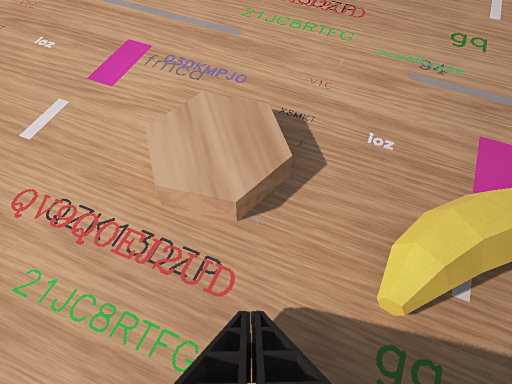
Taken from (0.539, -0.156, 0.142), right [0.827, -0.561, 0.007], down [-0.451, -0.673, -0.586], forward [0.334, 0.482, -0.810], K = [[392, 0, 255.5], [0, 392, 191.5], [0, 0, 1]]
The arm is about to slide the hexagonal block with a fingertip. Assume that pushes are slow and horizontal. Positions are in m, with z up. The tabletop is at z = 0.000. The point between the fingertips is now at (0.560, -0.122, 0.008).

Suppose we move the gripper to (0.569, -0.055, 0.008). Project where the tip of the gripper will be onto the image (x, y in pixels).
(180, 184)

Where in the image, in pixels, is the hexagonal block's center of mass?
(217, 152)

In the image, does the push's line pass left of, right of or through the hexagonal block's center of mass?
Left of it

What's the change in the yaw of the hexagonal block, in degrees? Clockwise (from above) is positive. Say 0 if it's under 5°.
16
